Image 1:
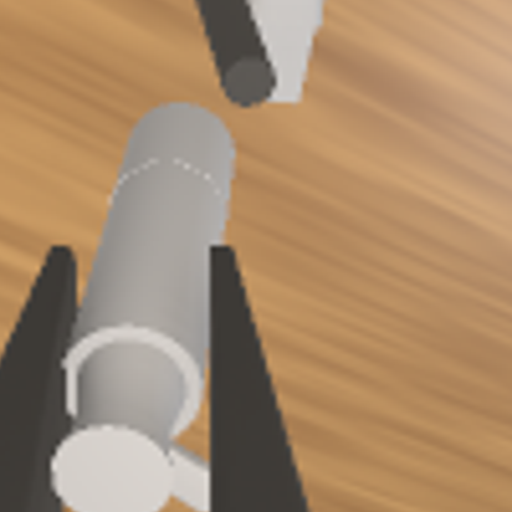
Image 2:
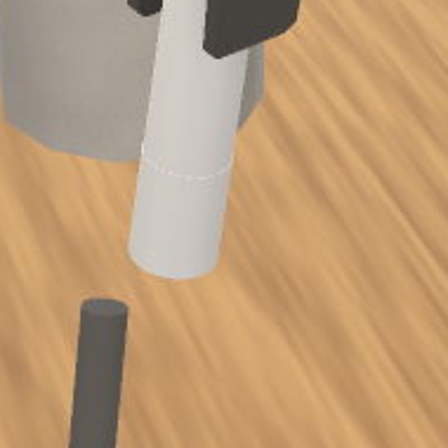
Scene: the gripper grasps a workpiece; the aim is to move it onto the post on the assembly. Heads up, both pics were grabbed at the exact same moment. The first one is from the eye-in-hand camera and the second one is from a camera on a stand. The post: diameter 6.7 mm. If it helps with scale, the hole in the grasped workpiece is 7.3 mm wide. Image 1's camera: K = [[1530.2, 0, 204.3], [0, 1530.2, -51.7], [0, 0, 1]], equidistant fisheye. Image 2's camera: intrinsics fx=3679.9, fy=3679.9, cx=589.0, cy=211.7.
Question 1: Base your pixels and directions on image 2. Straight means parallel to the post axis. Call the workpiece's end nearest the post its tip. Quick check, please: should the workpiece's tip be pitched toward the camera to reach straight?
Yes
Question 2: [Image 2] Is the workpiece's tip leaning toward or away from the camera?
It's leaning away from the camera.
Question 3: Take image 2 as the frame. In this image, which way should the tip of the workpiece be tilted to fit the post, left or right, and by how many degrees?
Right, 2 degrees
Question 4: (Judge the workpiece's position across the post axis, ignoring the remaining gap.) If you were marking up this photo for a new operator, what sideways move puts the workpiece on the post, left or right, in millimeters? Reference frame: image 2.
Left, 8.8 mm
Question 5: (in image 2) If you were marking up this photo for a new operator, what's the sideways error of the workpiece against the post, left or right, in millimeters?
Right, 8.8 mm
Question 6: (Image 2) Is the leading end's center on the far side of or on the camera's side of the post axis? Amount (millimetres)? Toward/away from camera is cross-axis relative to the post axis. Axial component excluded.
Camera's side, 5.0 mm
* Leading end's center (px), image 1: [181, 151]
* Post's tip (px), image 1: [249, 82]
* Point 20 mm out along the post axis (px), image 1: [278, 168]
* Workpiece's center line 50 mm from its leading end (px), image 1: [134, 372]
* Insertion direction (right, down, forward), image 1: [-0.14, -0.40, 0.91]
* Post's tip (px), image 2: [104, 306]
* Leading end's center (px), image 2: [172, 254]
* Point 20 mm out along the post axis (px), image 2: [116, 174]
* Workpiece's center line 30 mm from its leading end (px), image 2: [198, 75]
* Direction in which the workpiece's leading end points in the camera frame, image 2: [-0.18, 0.82, 0.55]
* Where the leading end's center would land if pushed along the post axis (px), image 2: [166, 325]
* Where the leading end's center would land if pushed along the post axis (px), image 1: [170, 106]
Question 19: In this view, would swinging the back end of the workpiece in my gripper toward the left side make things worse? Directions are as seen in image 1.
Yes
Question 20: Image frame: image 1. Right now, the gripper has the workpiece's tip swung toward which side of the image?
Right
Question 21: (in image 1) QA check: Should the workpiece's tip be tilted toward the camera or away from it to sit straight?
The tip should be tilted 11° toward the camera.
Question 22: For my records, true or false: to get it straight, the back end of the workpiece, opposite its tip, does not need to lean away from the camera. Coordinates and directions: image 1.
False
